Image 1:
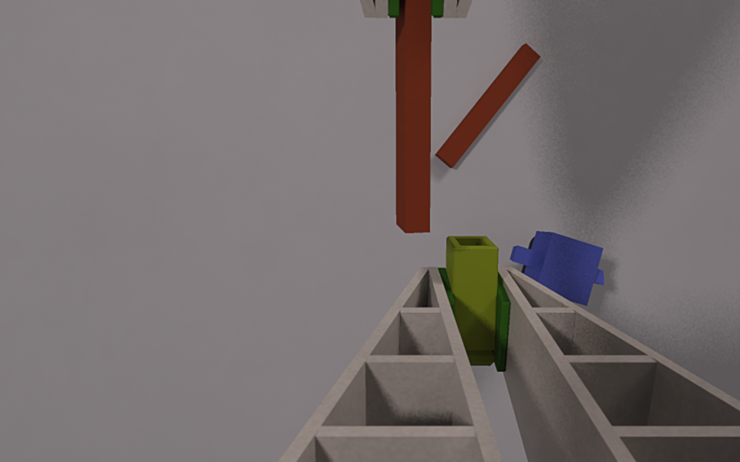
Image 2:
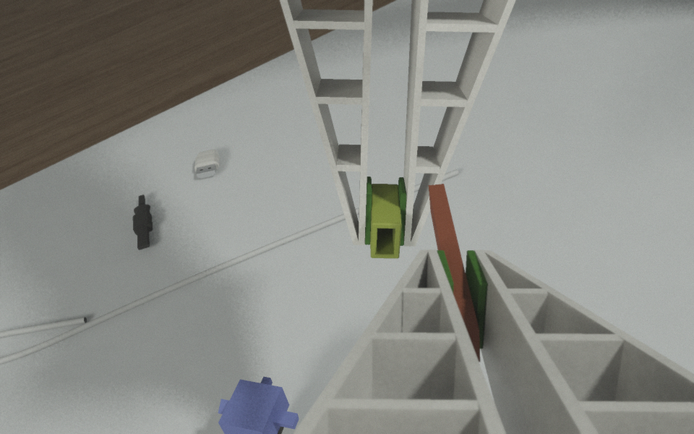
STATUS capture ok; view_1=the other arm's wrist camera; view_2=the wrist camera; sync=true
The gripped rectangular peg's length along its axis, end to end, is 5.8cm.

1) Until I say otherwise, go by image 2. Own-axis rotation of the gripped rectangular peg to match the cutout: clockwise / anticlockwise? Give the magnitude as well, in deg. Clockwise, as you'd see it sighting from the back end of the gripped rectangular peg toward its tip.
8° clockwise
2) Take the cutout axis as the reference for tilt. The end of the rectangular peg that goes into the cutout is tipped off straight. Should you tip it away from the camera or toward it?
toward
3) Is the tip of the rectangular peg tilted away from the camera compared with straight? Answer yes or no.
yes
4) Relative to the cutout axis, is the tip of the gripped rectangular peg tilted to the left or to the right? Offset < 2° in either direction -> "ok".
ok
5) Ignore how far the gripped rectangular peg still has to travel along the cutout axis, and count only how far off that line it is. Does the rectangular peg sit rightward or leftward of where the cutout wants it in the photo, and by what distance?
Rightward, 15.6 mm
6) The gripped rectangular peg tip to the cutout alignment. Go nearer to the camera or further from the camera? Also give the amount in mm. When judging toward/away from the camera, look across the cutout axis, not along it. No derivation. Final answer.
17.1 mm further
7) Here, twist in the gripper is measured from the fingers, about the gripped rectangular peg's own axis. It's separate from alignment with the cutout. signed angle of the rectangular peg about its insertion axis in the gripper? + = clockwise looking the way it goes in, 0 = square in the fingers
-7°
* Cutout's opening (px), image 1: [471, 241]
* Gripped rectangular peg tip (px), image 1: [412, 228]
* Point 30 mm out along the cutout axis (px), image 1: [475, 86]
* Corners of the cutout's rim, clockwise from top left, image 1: [455, 237], [481, 237], [488, 245], [461, 245]
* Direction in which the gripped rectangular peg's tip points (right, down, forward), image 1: [0.01, 0.98, 0.20]
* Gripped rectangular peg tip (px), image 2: [437, 197]
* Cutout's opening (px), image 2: [385, 241]
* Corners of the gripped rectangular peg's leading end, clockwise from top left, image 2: [428, 185], [443, 183], [445, 209], [430, 211]
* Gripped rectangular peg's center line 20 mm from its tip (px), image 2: [445, 238]
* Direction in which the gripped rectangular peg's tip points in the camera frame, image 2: [0.01, -0.52, 0.85]
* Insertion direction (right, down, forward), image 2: [0.02, -0.55, 0.83]
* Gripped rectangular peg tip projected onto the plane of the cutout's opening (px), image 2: [435, 187]
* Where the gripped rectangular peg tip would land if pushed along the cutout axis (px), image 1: [412, 260]
